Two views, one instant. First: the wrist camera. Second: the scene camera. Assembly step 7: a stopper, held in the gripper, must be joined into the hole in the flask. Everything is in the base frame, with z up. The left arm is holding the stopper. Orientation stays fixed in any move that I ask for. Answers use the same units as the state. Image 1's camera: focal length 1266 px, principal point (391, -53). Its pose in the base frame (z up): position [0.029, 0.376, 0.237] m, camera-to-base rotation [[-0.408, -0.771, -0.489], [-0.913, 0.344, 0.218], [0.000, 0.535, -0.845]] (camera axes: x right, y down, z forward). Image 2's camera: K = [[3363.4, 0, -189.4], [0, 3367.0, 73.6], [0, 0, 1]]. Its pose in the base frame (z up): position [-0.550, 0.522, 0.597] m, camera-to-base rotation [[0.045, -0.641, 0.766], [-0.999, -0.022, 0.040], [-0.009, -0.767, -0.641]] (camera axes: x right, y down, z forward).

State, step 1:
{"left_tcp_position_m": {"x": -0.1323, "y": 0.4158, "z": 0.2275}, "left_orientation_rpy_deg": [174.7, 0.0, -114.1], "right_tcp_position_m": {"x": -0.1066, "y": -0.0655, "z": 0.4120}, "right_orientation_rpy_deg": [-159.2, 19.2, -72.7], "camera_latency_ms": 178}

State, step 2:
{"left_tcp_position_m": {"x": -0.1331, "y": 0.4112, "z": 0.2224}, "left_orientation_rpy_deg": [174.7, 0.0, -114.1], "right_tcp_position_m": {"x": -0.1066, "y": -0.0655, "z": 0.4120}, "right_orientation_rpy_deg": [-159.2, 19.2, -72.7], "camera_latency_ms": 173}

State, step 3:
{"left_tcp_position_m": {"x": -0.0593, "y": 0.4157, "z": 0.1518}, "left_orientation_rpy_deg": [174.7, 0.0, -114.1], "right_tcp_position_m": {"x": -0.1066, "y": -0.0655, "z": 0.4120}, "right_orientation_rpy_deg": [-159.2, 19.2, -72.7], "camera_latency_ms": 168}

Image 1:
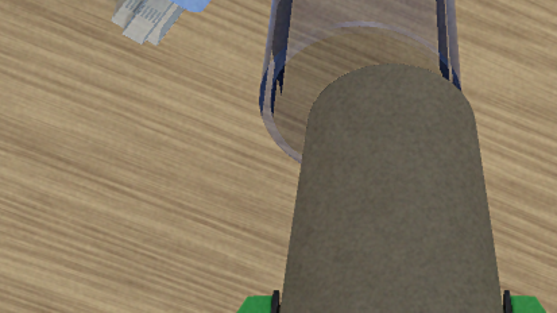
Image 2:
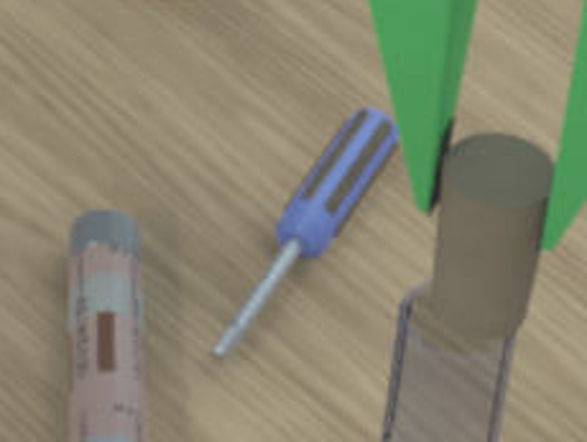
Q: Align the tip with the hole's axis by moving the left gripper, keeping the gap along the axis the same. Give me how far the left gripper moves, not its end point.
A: {"x": 0.0014, "y": 0.0033, "z": 0.0000}

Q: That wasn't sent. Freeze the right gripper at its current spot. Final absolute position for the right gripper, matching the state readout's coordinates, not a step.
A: {"x": -0.1066, "y": -0.0655, "z": 0.4120}
